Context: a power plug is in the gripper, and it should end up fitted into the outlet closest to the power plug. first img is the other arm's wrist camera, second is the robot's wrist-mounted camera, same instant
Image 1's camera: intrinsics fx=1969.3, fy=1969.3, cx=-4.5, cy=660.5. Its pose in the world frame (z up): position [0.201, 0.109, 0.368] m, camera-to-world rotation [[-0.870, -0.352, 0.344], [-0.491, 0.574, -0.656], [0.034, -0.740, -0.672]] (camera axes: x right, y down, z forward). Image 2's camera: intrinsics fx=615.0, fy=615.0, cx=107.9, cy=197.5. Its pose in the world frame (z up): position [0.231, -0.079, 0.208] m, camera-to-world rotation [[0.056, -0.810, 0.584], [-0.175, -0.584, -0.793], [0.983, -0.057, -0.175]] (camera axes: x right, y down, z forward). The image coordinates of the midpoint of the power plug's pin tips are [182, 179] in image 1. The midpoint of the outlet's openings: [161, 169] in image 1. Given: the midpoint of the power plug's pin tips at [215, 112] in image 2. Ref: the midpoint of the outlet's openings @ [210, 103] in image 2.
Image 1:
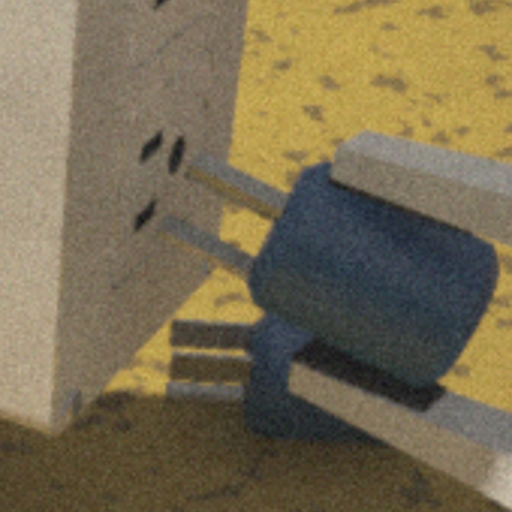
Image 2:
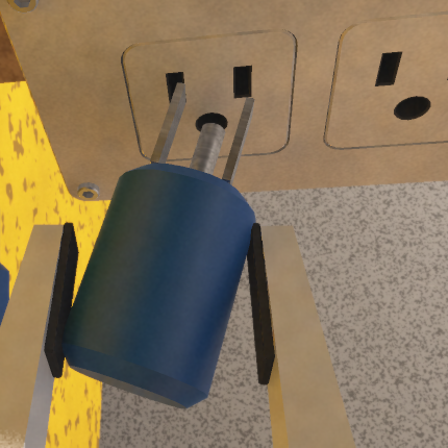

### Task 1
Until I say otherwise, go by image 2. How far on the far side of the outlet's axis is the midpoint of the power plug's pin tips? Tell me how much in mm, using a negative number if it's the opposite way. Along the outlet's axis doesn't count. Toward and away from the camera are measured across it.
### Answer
-3

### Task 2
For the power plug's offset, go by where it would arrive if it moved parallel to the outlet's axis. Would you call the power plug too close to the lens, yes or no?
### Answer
Yes

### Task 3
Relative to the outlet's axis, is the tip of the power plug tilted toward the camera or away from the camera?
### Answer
Toward

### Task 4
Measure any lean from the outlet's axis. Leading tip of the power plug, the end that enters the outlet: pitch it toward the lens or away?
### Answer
Away

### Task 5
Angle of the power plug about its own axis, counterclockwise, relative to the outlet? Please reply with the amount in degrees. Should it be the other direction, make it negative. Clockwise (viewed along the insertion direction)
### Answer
-4.7

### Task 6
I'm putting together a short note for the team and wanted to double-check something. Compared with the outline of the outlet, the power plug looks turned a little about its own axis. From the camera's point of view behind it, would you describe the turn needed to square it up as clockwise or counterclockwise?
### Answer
Counterclockwise

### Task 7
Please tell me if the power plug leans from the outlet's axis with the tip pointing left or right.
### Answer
Right
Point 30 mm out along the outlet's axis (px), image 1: [327, 218]
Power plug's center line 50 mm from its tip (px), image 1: [450, 313]
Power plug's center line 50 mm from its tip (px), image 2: [133, 367]
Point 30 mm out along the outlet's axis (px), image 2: [217, 229]
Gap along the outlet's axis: 5 mm
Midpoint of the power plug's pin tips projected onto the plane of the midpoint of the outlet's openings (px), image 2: [213, 94]
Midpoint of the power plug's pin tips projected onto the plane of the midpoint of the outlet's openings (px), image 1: [155, 171]

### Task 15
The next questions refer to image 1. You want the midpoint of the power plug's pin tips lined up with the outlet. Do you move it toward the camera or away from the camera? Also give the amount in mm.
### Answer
Away, 3 mm

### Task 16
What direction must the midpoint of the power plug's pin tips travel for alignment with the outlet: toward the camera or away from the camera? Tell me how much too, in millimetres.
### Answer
Away, 3 mm
